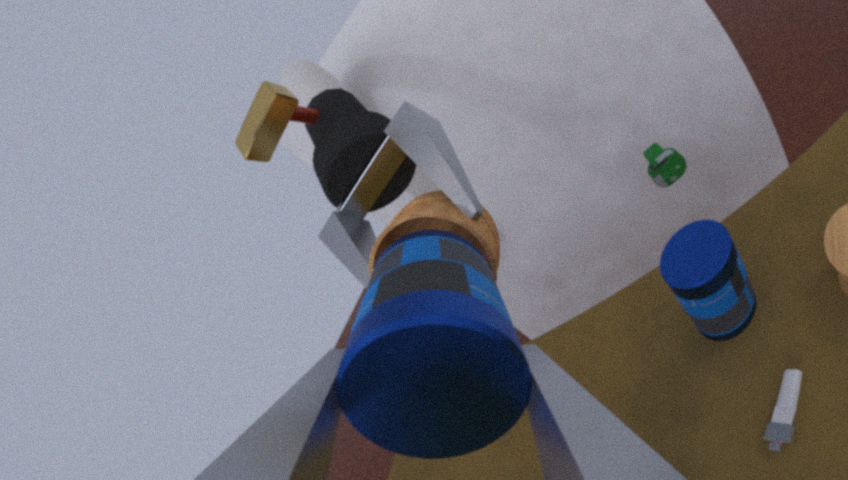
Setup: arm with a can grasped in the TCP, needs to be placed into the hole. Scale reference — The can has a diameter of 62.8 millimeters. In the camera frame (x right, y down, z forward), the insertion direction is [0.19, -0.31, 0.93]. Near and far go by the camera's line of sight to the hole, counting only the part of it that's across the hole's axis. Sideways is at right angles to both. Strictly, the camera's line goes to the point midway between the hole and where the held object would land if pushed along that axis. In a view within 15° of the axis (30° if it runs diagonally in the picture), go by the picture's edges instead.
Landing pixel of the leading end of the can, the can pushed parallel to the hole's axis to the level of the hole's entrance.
(434, 280)
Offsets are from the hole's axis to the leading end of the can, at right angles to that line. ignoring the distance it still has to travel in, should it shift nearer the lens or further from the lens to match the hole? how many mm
nearer the lens, 1.6 mm
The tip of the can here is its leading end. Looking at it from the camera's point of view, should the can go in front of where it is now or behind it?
front
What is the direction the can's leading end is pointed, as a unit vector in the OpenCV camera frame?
[0.01, -0.30, 0.95]
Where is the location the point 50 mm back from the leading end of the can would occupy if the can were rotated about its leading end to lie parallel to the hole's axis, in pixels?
(409, 338)
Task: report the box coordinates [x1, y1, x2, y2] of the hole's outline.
[373, 216, 491, 327]
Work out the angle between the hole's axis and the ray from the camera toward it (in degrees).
26°
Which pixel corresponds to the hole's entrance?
(430, 275)
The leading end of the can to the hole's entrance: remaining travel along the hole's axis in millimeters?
7.7 mm
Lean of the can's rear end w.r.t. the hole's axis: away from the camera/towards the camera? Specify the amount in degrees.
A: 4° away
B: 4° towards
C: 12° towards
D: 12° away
B
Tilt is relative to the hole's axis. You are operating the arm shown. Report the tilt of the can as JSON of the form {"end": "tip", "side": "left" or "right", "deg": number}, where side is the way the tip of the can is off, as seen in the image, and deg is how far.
{"end": "tip", "side": "left", "deg": 10}
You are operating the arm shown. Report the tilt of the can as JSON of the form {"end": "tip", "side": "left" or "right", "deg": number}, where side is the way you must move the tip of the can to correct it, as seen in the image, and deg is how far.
{"end": "tip", "side": "right", "deg": 10}
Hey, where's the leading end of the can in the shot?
(431, 286)
